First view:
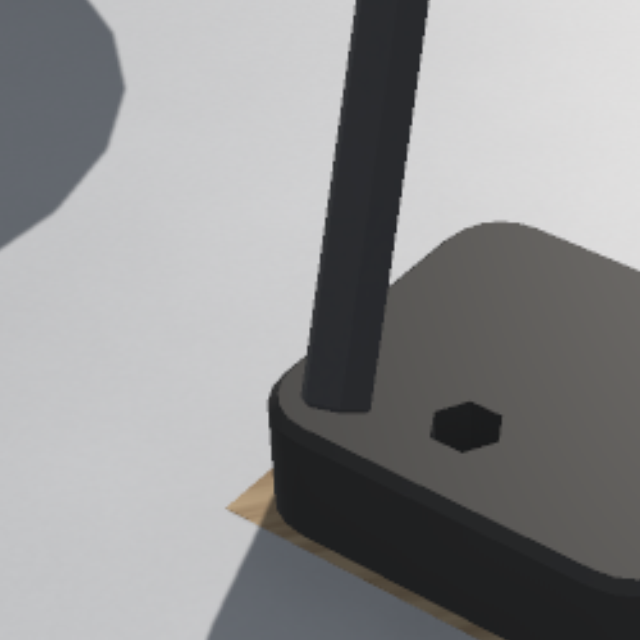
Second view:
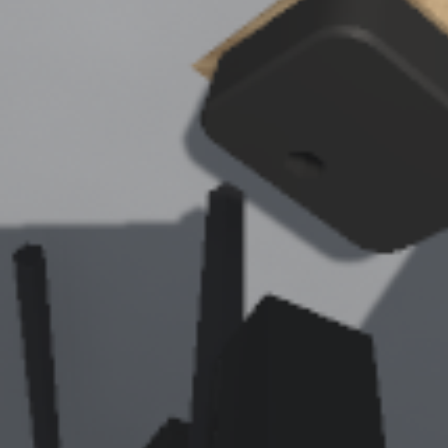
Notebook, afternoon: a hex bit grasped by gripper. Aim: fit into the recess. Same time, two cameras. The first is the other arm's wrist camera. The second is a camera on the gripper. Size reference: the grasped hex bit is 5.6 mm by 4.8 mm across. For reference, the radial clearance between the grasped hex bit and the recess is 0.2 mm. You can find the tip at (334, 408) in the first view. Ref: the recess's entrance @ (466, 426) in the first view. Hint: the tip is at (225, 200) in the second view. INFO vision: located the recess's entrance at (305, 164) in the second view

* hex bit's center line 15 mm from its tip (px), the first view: (363, 202)
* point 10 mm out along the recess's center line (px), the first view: (465, 322)
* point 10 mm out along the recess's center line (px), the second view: (290, 224)
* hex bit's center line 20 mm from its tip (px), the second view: (223, 263)
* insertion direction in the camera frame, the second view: [0.16, -0.66, 0.74]
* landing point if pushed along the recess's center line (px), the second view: (235, 168)
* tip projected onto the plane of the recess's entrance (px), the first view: (338, 464)
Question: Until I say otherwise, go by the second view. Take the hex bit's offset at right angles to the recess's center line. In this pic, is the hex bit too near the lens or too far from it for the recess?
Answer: Too far
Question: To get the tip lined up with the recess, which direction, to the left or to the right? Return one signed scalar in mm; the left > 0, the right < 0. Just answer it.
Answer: -9.2
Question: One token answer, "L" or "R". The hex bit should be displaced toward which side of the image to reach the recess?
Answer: R
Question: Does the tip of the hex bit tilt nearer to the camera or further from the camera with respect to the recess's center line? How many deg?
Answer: 34 degrees further
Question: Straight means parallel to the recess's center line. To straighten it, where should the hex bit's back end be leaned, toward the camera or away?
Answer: It should be leaned away from the camera.
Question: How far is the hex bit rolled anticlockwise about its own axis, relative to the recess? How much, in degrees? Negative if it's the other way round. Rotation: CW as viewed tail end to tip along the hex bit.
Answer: 13
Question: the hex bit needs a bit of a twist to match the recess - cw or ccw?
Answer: cw
